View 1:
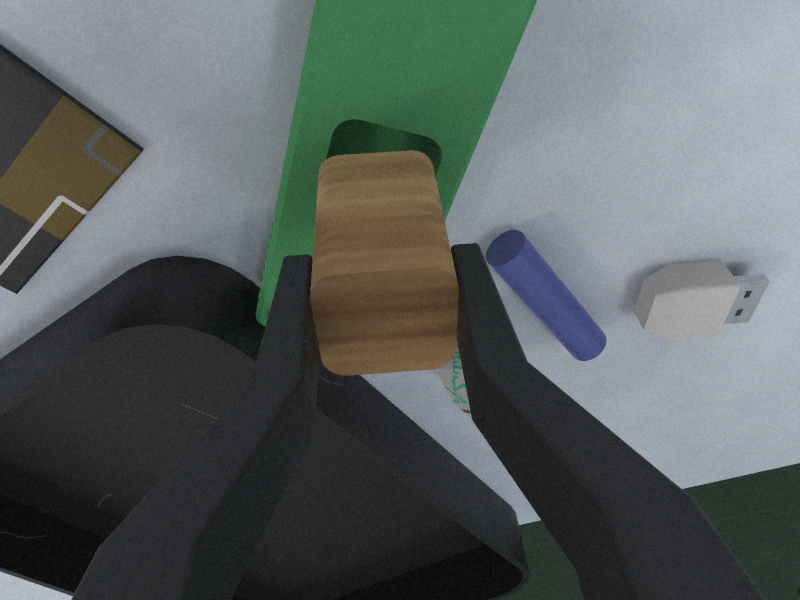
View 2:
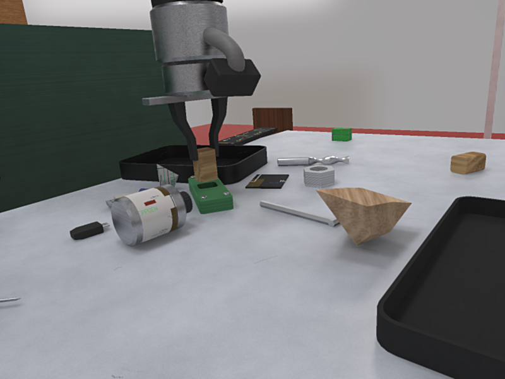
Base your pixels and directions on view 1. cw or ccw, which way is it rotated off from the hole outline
ccw

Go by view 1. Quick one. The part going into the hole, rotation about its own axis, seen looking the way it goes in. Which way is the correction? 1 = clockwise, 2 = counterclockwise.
1

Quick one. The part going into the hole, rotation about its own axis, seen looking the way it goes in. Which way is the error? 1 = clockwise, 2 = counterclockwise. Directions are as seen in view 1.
2

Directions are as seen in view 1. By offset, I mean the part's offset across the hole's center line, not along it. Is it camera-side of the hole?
No.

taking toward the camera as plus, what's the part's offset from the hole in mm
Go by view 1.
-1.2 mm
